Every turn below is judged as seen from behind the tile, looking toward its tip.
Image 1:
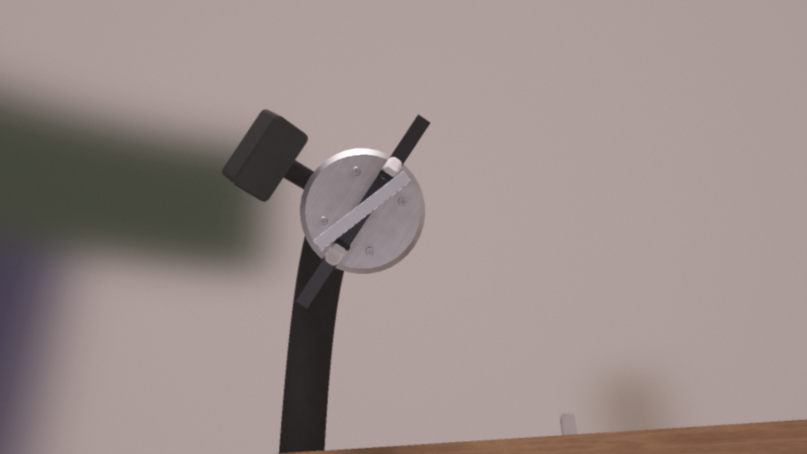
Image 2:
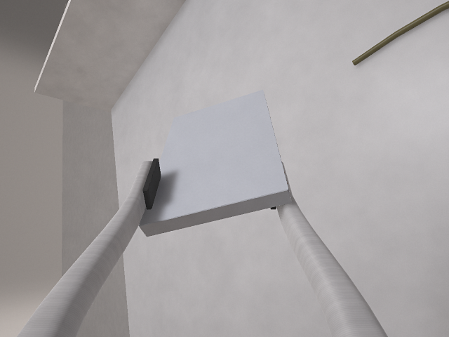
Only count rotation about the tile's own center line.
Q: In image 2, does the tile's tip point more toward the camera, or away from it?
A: away

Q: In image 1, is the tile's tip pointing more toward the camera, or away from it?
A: toward

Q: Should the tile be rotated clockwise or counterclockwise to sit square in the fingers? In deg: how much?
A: 18.8° clockwise
